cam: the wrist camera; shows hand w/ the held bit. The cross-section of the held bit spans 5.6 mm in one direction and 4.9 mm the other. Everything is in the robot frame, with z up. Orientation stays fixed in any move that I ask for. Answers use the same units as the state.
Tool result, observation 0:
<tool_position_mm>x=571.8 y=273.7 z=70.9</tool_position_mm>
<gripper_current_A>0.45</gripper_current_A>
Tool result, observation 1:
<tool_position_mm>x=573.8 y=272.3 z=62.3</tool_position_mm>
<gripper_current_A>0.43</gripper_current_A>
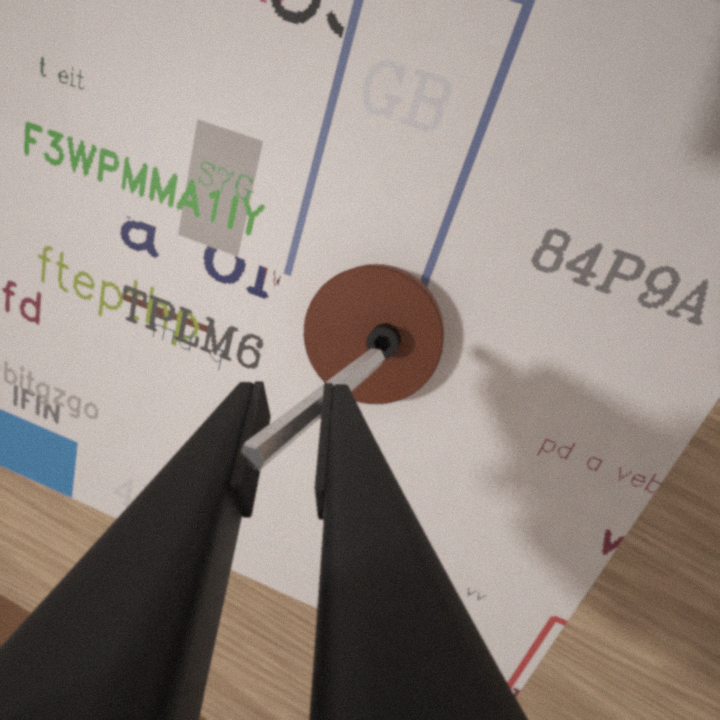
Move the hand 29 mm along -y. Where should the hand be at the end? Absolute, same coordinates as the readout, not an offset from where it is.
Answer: x=573.8 y=243.3 z=62.3
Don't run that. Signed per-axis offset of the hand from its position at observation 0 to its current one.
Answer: x=2.0 y=-1.4 z=-8.6
